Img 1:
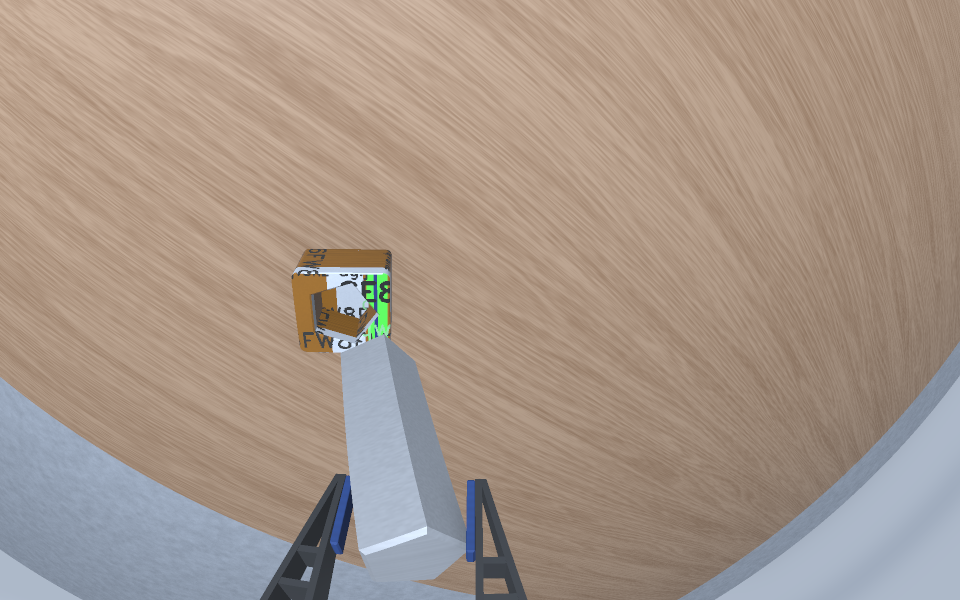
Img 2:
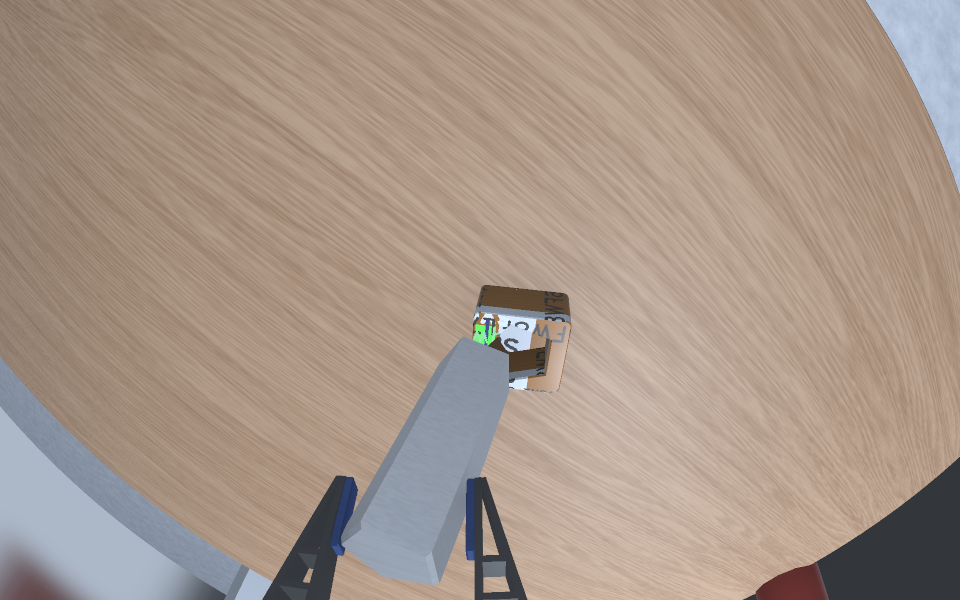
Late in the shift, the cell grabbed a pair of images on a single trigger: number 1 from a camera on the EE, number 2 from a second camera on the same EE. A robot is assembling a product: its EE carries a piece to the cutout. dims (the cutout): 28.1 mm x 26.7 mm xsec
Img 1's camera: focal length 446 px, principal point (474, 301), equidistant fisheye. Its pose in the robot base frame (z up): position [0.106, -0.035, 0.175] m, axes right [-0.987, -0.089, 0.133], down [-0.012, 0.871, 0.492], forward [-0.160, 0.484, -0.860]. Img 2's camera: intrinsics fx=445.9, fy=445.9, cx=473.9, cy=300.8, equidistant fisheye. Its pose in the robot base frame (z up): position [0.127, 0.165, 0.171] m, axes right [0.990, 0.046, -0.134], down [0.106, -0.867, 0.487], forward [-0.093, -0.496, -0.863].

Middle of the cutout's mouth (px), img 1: (342, 315)
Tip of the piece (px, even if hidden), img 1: (375, 365)
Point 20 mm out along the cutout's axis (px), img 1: (335, 344)
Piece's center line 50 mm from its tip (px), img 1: (394, 470)
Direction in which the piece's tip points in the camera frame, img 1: [-0.27, -0.48, 0.83]
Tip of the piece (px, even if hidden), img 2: (477, 367)
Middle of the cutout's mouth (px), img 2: (518, 355)
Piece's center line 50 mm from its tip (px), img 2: (429, 472)
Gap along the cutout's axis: 21 mm
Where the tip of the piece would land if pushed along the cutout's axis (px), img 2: (484, 335)
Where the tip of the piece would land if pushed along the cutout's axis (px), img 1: (378, 332)
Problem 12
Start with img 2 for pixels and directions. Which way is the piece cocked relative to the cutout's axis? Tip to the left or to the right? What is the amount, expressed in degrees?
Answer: Right, 8 degrees
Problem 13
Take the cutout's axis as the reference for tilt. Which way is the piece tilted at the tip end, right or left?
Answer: Right
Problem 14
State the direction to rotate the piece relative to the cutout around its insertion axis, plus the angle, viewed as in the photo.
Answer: clockwise, 5°
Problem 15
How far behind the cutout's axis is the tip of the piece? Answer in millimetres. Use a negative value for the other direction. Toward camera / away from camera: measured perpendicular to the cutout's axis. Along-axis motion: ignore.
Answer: -8
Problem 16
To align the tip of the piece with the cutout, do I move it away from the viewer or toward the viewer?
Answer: Away
